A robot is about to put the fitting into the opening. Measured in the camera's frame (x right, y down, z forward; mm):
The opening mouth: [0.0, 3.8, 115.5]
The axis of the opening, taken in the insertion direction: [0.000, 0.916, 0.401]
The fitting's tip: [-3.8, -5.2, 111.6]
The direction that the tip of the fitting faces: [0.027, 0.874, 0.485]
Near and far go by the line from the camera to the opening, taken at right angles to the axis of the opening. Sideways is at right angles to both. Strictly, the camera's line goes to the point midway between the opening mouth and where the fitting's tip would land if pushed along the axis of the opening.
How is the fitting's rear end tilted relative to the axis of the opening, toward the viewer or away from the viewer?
toward
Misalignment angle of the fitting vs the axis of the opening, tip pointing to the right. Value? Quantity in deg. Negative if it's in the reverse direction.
1.6
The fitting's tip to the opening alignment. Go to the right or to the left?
right
